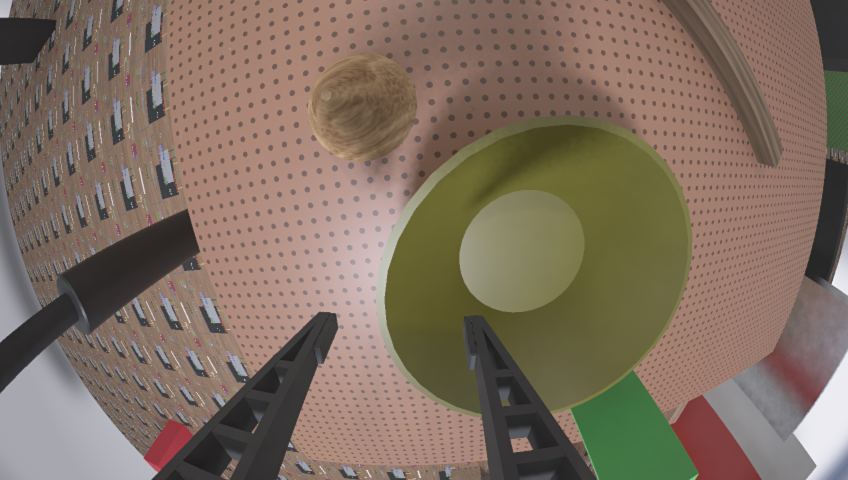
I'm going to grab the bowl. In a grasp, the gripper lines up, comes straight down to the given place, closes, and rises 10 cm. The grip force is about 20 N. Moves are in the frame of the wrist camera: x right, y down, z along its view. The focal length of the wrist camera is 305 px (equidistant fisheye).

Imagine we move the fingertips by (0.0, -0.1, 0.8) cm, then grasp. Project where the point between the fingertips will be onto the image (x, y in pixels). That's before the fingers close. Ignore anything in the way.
(399, 314)

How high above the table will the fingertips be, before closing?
6.9 cm

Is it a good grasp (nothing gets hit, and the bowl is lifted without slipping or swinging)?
No

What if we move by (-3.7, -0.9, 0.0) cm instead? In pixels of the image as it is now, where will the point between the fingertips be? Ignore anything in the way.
(296, 293)

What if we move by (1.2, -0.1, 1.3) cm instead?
(431, 312)

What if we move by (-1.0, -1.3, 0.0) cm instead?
(370, 284)

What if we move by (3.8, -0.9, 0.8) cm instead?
(502, 291)
